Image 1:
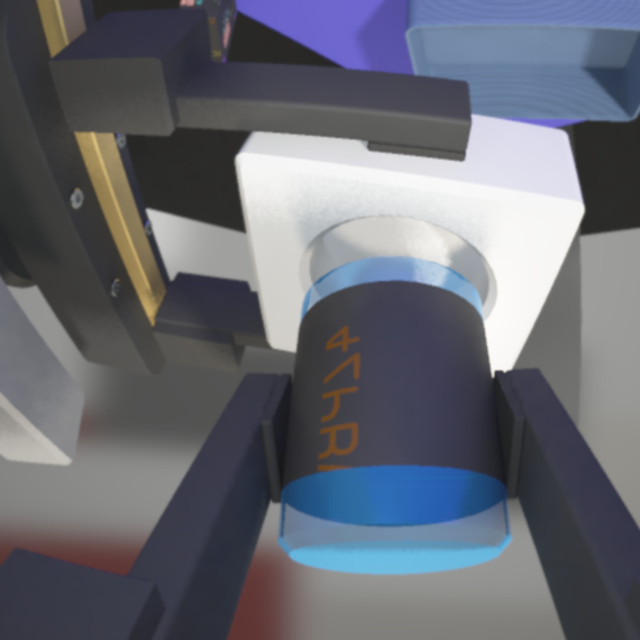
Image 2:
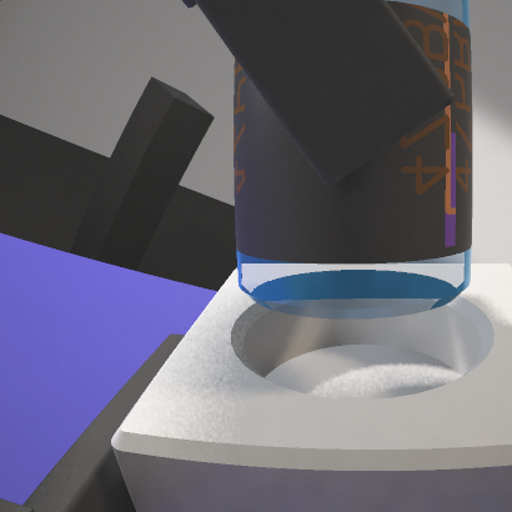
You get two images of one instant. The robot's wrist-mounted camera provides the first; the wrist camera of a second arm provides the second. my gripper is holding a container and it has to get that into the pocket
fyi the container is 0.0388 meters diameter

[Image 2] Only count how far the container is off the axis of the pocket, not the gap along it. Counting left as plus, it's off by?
1 mm
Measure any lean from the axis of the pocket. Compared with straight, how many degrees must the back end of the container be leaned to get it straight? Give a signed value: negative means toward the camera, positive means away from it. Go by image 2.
-9°
